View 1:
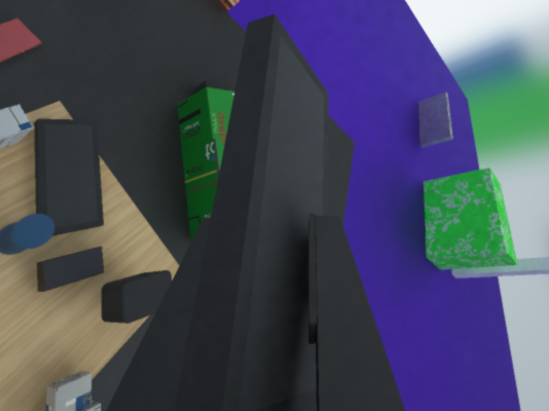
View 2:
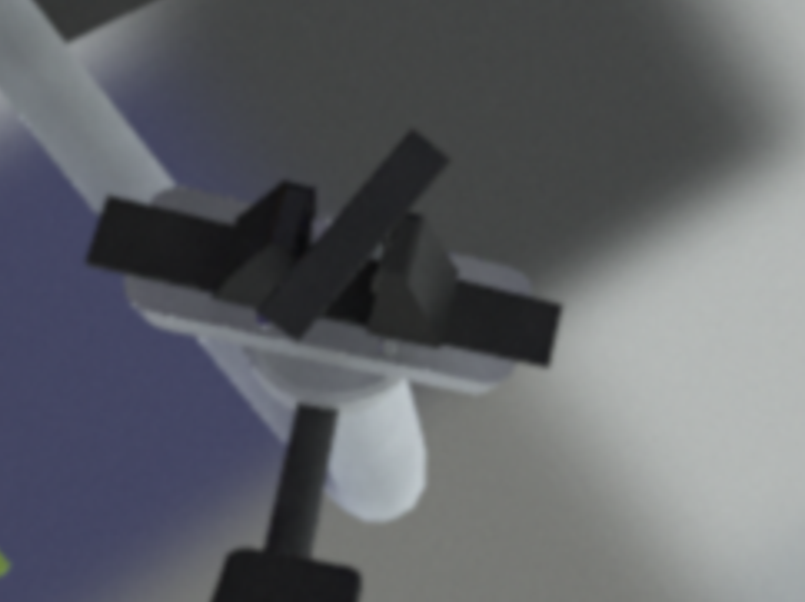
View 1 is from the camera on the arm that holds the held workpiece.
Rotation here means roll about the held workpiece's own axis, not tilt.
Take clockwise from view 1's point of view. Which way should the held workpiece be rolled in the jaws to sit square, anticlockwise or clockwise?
Clockwise
